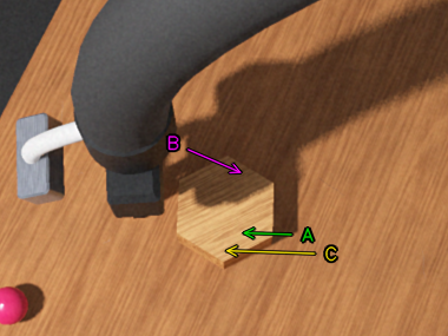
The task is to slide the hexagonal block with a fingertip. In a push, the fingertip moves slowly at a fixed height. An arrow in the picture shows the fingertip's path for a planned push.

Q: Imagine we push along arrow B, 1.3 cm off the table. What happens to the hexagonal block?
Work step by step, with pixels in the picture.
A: The push goes from (187, 149) to (240, 172).
In the picture, it goes mostly right.
The center of mass is at (225, 212).
The push's line passes above the center of mass.
Pushing right, above the center of mass, turns it clockwise.
Answer: It slides, and turns clockwise by about 25° (seen from above).
